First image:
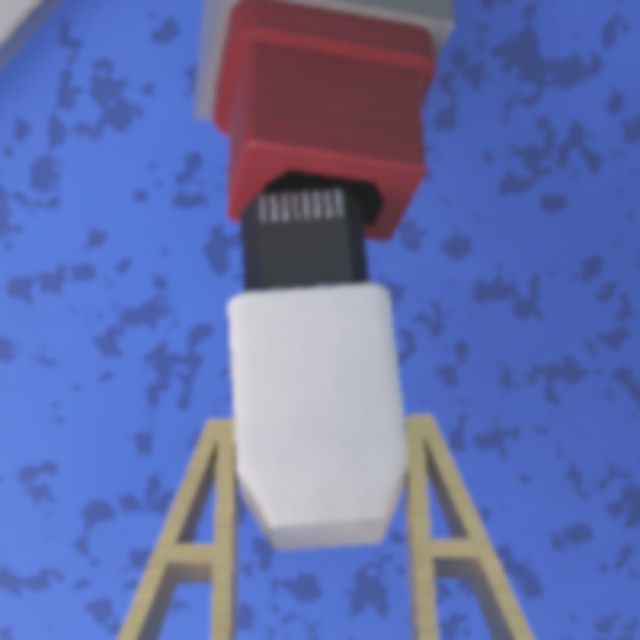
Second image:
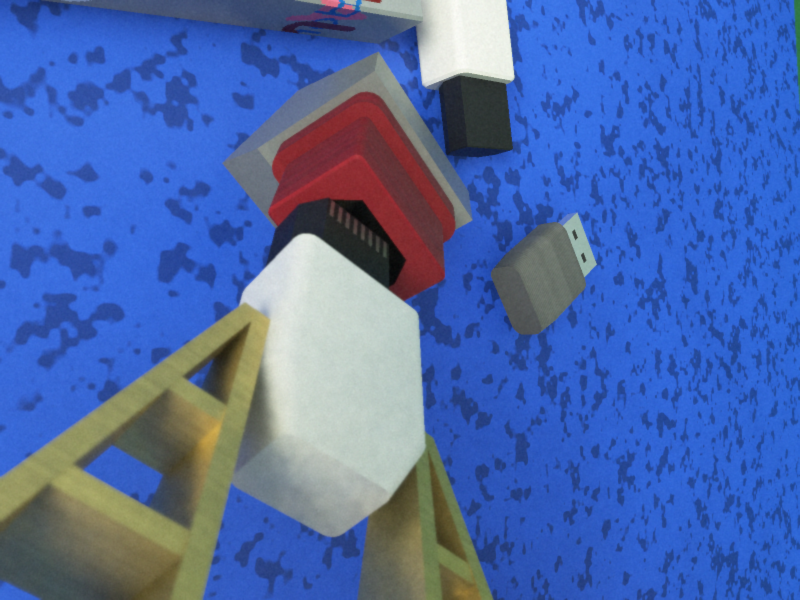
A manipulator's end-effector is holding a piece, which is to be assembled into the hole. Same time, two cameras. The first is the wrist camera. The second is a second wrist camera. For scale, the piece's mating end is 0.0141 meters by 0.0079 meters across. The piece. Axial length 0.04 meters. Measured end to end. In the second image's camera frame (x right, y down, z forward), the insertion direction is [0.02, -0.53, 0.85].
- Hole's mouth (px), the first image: [323, 197]
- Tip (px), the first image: [300, 210]
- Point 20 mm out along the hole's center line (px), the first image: [327, 346]
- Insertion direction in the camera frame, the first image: [-0.02, -0.91, 0.42]
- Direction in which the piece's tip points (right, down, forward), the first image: [-0.08, -0.91, 0.40]
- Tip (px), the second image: [339, 240]
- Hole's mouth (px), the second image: [358, 246]
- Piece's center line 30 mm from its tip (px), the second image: [320, 405]
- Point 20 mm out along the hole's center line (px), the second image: [345, 334]
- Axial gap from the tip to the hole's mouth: 1.6 mm
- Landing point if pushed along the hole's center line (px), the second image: [340, 235]
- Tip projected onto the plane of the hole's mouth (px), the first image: [300, 200]
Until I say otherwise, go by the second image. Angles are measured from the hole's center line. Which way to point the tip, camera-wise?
Away from the camera.
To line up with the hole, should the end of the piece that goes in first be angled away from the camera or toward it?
away
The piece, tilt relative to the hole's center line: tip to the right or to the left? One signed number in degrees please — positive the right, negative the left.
-2
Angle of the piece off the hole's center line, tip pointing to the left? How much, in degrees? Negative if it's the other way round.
2
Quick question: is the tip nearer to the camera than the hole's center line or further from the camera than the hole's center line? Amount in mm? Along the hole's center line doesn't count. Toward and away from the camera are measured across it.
Nearer, 1.1 mm
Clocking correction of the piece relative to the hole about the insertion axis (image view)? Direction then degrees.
CW 14 deg
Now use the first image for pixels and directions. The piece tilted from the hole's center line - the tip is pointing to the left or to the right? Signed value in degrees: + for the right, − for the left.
-4
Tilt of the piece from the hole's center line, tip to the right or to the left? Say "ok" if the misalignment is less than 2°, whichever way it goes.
Left
